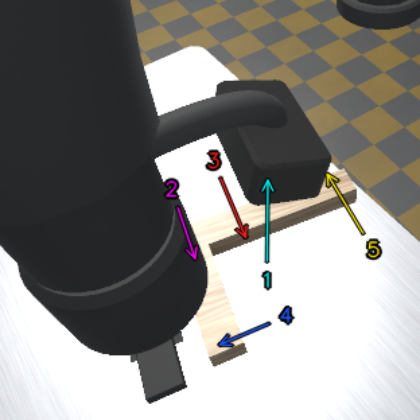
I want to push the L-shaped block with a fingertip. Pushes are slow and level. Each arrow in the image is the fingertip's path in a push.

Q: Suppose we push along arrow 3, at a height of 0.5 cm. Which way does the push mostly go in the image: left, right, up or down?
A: down

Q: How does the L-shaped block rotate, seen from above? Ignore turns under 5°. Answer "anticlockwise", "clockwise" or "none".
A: none
